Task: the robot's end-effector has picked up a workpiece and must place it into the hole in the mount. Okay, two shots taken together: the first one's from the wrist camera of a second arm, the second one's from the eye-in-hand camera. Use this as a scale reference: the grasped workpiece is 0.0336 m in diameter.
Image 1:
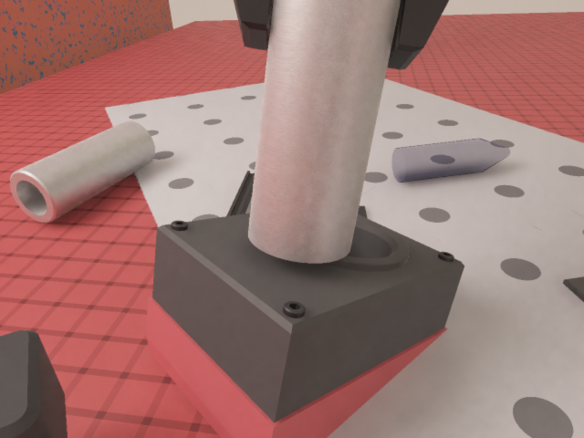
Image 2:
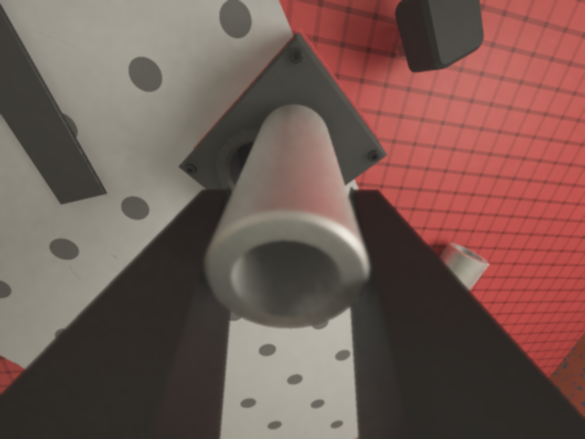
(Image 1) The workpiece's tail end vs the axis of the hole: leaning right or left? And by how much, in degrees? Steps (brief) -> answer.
Tip at (299, 238)
50 mm back along its center line: (324, 80)
If it were straight, that would be at (328, 80)
The difference has a component of 4.1 px left
At about 3.48 px/mm, that's 4.1 / 3.48 = 1.2 mm
Its tail end leans asin(1.2 / 50) = 1° that way, so its tip points right
=> left, 1°
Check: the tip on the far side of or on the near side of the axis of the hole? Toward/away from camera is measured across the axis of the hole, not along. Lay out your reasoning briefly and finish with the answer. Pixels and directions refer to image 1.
Image 1: tip at (299, 238), hole at (346, 235)
Image 2: tip at (294, 141), hole at (260, 174)
Let g be the gap along the axis, d the offset away from image 1's camera, and s the offset to the right in image 1
s ≈ -15.7 mm
In image 1 it looks -4.5 mm out along the axis: 0.94 g + 0.35 d + 0.02 s = -4.5
In image 2 it looks -20.1 mm out along the axis: 0.46 g + 0.86 d + 0.2 s = -20.1
Solving: g = 3.6 mm, d = -21.7 mm
=> near side
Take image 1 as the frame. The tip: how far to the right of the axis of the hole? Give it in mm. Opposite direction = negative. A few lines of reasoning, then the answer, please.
Tip at (299, 238), hole at (346, 235)
Gap along the axis ≈ 3.4 mm
Pushed straight in, it lands at (297, 248)
Its miss has a component of 45.2 px left
Scale that way ≈ 2.87 px/mm
Offset = 45.2 / 2.87 = 15.7 mm
=> -15.7
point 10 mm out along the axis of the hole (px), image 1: (352, 209)
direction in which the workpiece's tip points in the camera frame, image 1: [-0.13, 0.92, 0.36]
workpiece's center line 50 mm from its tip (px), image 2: (291, 190)
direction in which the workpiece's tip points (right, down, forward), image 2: [0.00, -0.57, 0.82]
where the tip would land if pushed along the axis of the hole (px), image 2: (294, 139)
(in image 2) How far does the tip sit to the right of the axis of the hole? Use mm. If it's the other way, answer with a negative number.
12.7
